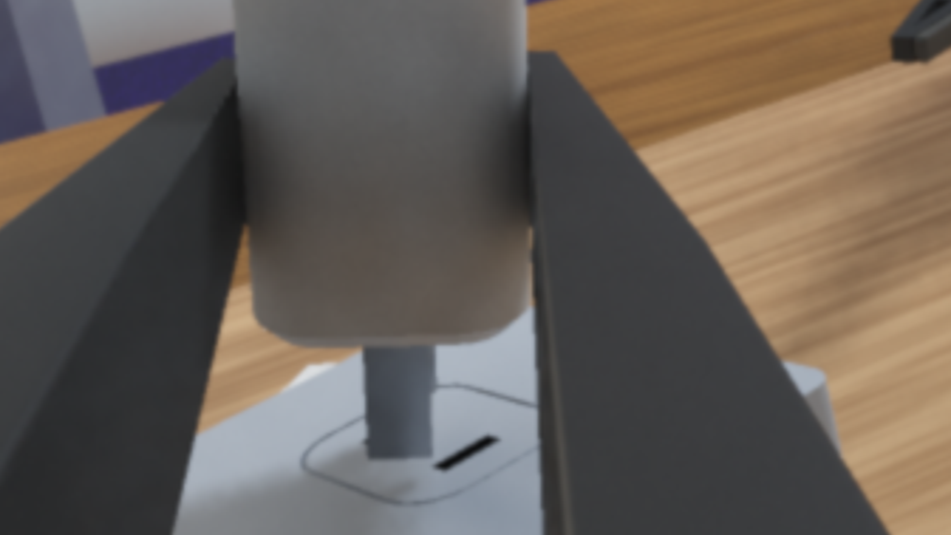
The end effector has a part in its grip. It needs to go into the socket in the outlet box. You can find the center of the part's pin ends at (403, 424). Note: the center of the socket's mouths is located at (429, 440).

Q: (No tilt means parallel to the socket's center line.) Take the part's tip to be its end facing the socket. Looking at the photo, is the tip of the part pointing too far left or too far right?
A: It's pointing too far left.
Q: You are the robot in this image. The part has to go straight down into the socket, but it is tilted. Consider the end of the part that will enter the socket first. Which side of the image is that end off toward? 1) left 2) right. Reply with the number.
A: 1
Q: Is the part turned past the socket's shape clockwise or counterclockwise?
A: clockwise
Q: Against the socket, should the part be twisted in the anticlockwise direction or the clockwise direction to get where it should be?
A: anticlockwise
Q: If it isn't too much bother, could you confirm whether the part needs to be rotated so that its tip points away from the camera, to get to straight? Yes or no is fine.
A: No
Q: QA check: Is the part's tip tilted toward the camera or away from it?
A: The tip is tilted 8° away from the camera.
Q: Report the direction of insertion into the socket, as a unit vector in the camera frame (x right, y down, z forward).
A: [0.22, 0.96, 0.19]
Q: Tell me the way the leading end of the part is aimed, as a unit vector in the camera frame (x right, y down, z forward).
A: [0.01, 0.96, 0.29]
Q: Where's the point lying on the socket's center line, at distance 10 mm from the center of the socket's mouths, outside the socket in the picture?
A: (406, 350)
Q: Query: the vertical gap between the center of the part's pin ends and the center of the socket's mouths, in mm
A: 3.0 mm
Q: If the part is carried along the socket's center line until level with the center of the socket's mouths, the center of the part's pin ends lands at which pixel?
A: (410, 451)
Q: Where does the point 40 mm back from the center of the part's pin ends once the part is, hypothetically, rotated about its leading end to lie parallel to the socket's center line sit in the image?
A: (303, 45)
